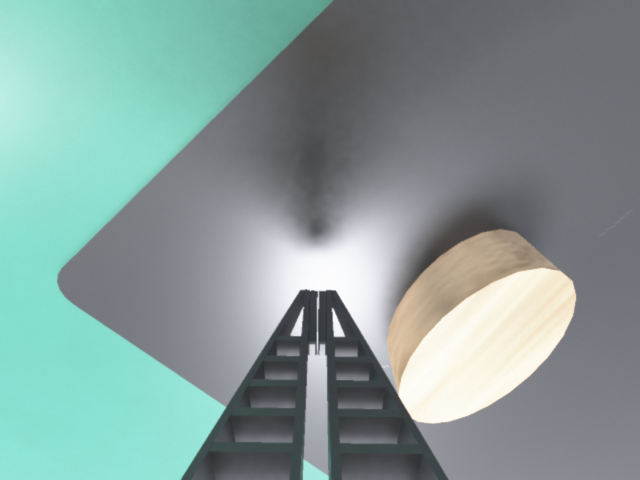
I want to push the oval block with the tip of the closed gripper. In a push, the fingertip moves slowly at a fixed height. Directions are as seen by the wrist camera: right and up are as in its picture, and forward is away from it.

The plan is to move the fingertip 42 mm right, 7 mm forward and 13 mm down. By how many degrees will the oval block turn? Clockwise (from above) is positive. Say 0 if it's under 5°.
0

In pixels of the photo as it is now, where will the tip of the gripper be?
(446, 331)

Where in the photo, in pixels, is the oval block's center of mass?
(464, 331)

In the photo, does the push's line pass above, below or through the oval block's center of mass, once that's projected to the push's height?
Through it

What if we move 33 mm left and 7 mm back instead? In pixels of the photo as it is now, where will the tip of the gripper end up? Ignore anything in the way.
(204, 299)

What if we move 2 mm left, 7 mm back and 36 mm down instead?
(309, 423)
